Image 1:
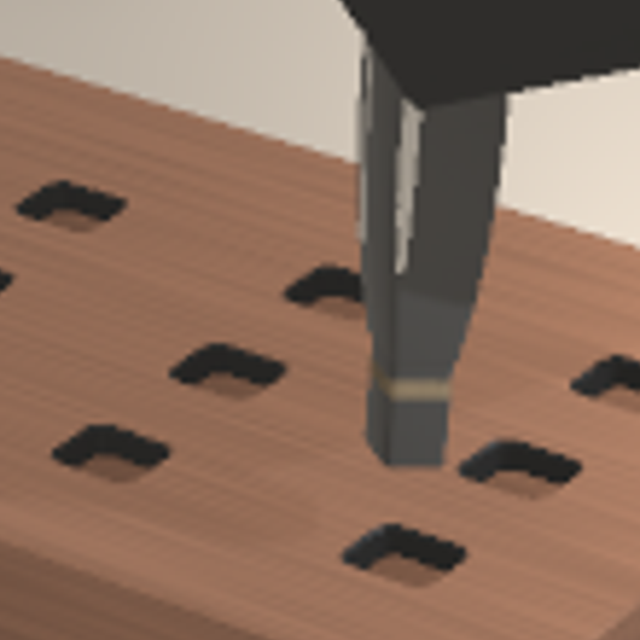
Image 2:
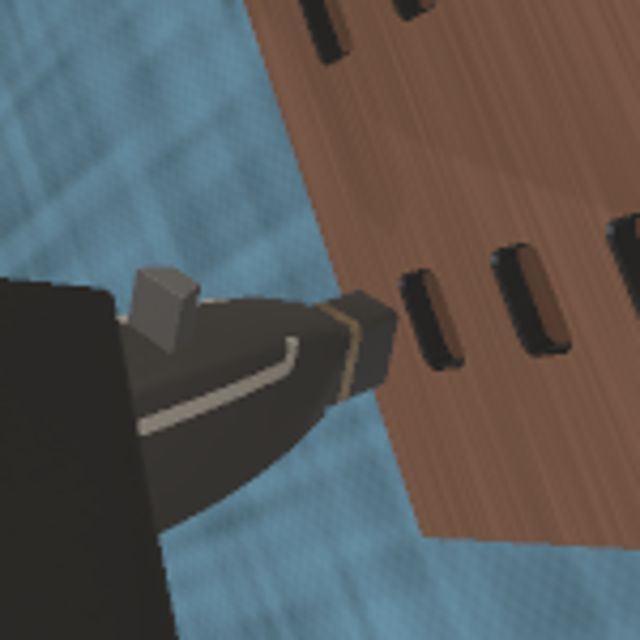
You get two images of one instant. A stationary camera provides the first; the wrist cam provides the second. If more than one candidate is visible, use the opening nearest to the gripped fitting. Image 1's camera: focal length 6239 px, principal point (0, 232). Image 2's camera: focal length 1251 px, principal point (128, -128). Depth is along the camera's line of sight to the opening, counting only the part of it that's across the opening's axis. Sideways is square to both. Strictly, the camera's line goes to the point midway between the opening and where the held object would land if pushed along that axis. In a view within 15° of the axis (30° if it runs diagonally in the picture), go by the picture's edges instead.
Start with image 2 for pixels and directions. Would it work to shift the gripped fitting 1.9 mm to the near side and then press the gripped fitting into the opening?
Not yet. That move goes the wrong way. Swing the gripped fitting's back end 17 degrees to the far side, pivoting on its tip. Twist it 37 degrees counterclockwise, as seen from its back end. Shift the gripped fitting 1.9 mm to the far side. Then guide it straight in.
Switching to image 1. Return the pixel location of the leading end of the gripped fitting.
(404, 454)
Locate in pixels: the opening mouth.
(404, 555)
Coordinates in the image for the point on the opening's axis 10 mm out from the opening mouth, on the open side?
(391, 445)
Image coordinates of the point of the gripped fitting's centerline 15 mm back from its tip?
(419, 268)
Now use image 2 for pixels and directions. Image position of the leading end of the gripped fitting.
(371, 336)
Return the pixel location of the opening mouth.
(430, 319)
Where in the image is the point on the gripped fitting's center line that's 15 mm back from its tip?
(261, 377)
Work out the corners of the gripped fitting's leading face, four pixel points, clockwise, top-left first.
(357, 286), (401, 311), (385, 388), (342, 360)
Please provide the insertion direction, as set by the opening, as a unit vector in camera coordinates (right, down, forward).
[0.88, -0.12, 0.45]
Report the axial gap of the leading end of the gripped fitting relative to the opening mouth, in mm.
8.1
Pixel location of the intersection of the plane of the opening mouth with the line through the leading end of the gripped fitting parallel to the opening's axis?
(440, 312)
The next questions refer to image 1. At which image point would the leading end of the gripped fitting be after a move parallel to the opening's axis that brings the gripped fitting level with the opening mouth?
(414, 542)
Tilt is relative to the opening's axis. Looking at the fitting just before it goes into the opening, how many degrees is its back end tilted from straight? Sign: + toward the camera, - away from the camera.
-14°
